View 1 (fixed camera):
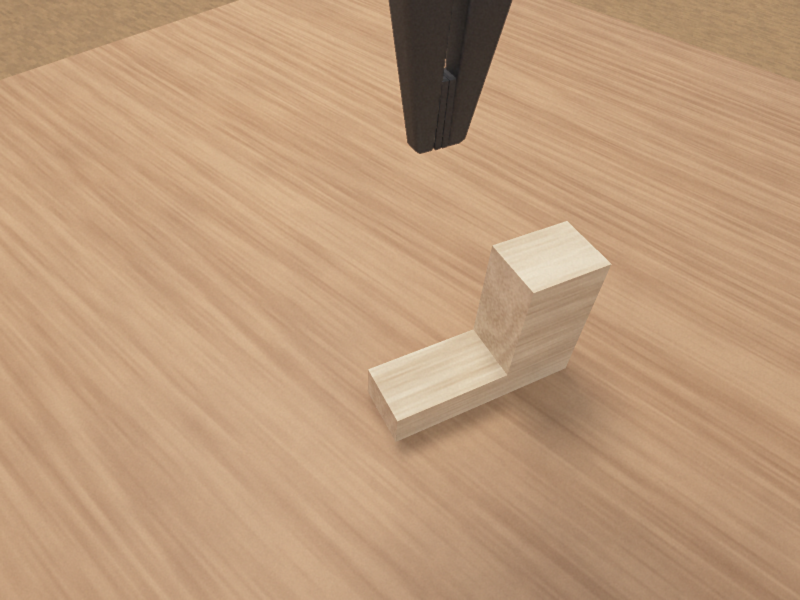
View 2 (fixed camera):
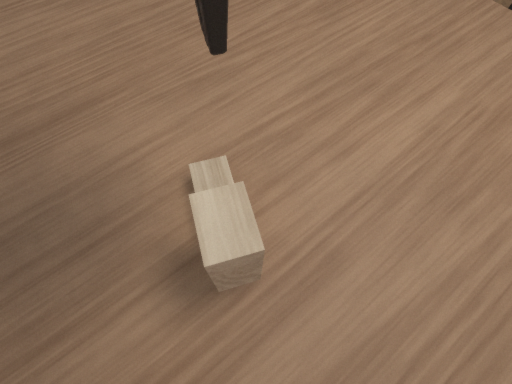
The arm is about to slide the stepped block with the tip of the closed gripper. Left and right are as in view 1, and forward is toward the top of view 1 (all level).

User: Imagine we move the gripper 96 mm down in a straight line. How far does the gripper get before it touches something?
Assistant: All the way
